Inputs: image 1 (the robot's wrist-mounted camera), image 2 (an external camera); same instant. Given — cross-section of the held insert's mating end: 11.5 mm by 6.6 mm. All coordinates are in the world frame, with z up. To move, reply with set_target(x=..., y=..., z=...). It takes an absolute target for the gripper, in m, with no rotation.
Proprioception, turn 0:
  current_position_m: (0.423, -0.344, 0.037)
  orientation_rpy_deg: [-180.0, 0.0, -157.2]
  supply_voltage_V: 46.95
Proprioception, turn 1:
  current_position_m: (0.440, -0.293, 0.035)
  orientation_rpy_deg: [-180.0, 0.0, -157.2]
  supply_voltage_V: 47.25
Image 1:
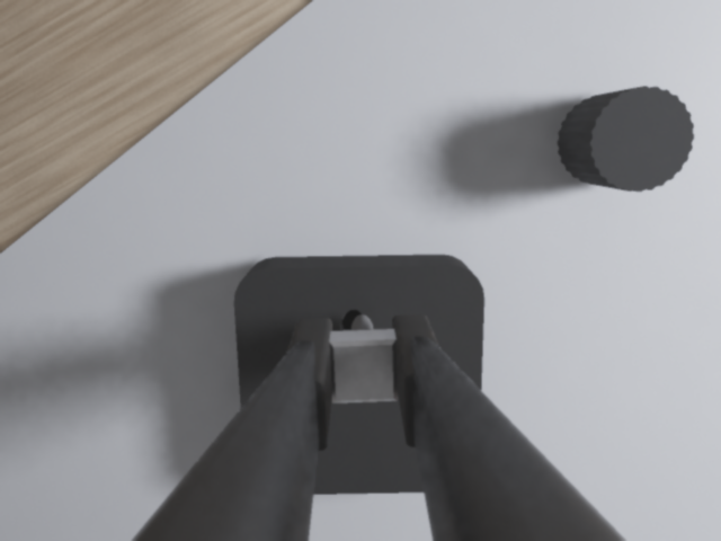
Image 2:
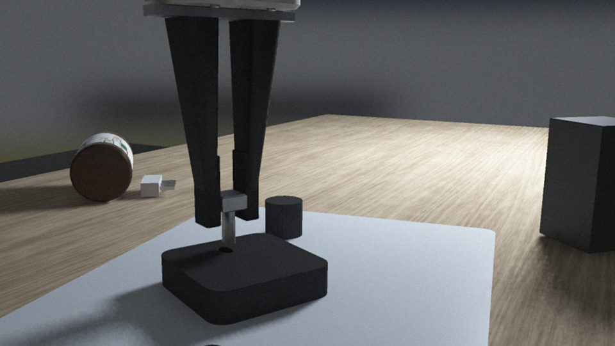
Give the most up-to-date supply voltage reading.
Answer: 47.25 V

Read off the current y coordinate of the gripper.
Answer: -0.293

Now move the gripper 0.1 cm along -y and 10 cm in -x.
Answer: set_target(x=0.340, y=-0.294, z=0.035)
